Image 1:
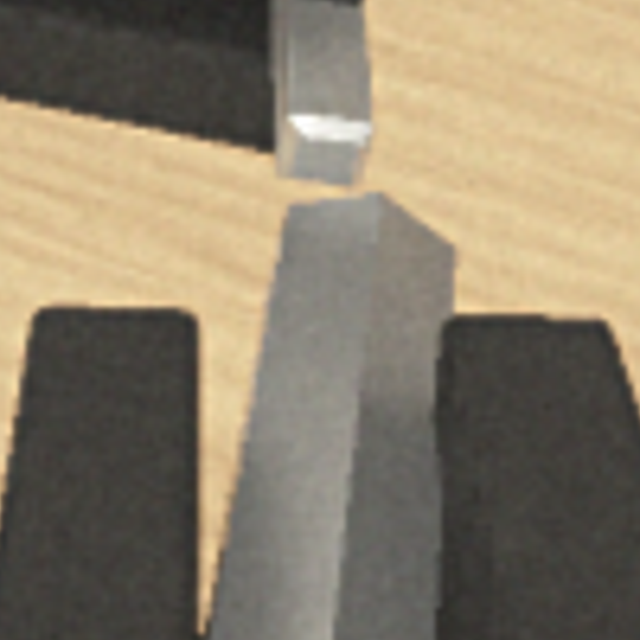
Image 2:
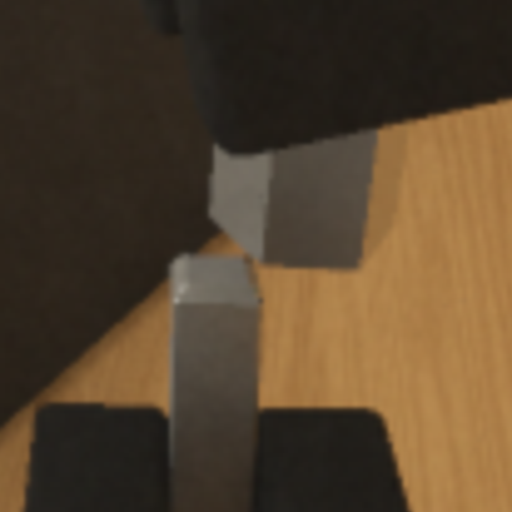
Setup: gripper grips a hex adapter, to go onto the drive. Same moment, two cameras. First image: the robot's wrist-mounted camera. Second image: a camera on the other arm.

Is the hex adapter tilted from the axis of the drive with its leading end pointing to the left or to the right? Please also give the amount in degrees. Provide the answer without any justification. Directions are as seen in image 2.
3° left
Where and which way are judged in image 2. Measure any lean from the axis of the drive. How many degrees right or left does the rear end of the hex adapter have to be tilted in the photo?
3° left.
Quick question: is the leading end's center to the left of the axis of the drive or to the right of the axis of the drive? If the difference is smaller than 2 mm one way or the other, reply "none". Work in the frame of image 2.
right
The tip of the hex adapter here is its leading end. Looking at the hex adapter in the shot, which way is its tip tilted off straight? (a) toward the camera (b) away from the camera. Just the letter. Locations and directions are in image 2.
b
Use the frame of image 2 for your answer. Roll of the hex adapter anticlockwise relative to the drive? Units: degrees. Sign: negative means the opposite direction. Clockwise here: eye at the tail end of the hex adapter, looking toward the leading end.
-1
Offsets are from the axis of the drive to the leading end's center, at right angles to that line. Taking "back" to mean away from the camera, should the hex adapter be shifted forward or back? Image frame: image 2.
forward
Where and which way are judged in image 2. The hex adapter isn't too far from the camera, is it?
Yes, it is.
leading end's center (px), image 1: (361, 254)
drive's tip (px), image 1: (324, 161)
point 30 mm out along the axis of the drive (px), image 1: (343, 562)
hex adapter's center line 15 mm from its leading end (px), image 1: (339, 436)
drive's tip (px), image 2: (216, 269)
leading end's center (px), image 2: (301, 223)
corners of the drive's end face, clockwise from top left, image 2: (179, 252), (248, 253), (255, 288), (182, 287)
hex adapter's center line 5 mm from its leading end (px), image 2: (307, 166)
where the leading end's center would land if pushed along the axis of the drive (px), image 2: (300, 247)
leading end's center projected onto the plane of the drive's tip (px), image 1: (360, 233)
